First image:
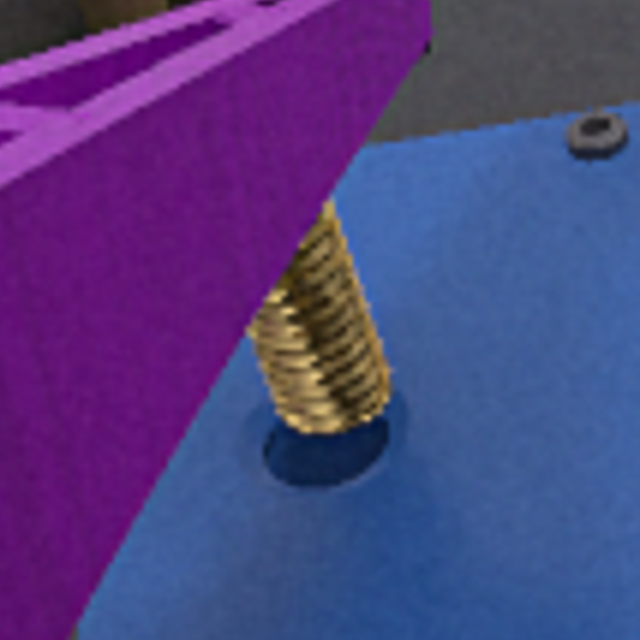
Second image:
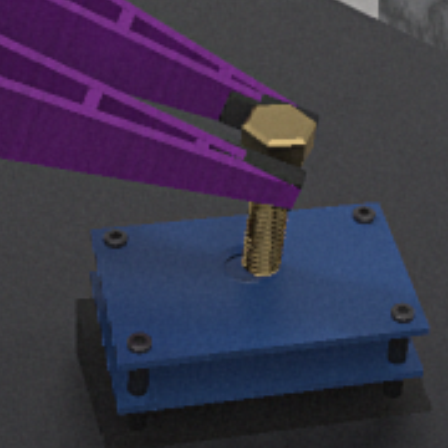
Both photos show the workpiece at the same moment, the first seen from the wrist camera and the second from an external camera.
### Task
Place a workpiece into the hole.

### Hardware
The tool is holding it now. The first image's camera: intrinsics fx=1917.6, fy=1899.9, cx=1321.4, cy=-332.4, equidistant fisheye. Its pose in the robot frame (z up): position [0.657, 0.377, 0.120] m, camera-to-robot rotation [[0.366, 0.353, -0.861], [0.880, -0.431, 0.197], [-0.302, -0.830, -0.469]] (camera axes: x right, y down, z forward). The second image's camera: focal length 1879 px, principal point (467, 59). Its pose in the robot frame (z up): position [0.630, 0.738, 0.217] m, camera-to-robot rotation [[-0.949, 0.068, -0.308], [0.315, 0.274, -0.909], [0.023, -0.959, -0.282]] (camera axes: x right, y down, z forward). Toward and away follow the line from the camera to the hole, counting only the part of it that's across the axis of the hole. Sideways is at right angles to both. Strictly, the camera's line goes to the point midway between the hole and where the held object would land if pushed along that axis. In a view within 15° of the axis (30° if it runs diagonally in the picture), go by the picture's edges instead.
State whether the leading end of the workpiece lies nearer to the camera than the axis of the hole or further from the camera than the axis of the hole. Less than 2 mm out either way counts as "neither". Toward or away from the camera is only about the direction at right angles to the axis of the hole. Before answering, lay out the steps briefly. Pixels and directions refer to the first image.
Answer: The first image: tip at (336, 398), hole at (322, 432)
The second image: tip at (260, 264), hole at (246, 263)
Let g be the gap along the axis, d the offset away from the first image's camera, and s the offset to the right in the first image
s ≈ 2.2 mm
In the first image it looks 2.1 mm out along the axis: 0.76 g + 0.64 d - 0.01 s = 2.1
In the second image it looks 3.6 mm across the axis (right is positive): 0.85 d + 0.53 s = 3.6
Solving: g = 0.4 mm, d = 2.9 mm
Answer: Further
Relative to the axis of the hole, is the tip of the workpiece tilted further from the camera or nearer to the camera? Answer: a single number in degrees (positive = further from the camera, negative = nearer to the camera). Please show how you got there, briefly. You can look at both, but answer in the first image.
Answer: Tip at (336, 398)
10 mm back along its center line: (300, 300)
If it were straight, that would be at (299, 303)
The difference has a component of 2.9 px further from the camera
At about 7.81 px/mm, that's 2.9 / 7.81 = 0.4 mm
Its back end leans asin(0.4 / 10) = 2° that way, so its tip points nearer to the camera
Answer: -2
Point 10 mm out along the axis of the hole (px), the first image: (283, 337)
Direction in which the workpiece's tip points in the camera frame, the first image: [0.01, 0.94, 0.34]
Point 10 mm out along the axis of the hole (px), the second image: (248, 232)
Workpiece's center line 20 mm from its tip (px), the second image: (269, 202)
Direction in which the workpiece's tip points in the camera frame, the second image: [-0.16, 0.82, 0.55]
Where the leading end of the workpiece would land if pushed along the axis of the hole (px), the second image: (260, 265)
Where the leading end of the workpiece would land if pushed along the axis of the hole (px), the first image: (338, 401)
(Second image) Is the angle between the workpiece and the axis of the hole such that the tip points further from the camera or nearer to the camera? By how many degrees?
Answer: 0°
